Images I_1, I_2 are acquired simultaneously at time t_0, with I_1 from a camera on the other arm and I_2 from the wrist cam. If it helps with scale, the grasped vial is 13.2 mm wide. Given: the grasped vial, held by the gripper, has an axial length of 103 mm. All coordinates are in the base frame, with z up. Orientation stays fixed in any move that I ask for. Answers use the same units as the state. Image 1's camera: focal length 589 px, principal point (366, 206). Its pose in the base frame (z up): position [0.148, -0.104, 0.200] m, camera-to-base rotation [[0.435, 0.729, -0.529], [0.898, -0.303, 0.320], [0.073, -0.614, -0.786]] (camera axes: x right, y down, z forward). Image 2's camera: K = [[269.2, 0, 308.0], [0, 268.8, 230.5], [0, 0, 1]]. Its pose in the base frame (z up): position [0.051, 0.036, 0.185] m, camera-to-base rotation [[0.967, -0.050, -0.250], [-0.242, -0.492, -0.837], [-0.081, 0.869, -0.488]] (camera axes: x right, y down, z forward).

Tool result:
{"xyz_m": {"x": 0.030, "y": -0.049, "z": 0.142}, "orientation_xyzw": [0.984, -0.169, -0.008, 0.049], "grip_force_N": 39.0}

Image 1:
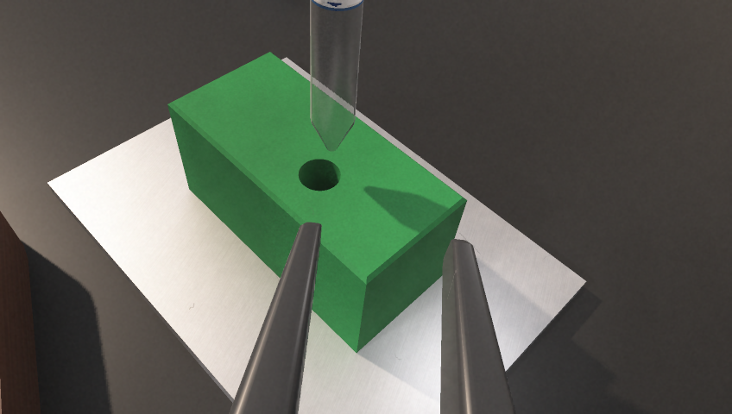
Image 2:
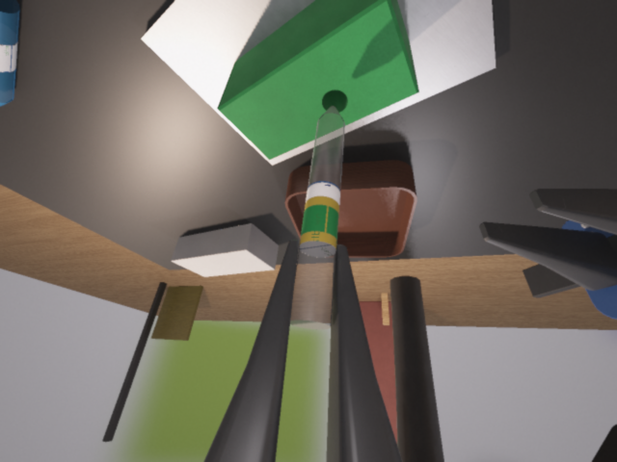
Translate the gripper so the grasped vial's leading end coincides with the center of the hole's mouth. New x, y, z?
{"x": 0.030, "y": -0.053, "z": 0.131}
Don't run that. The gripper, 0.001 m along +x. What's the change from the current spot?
{"x": 0.001, "y": 0.000, "z": 0.000}
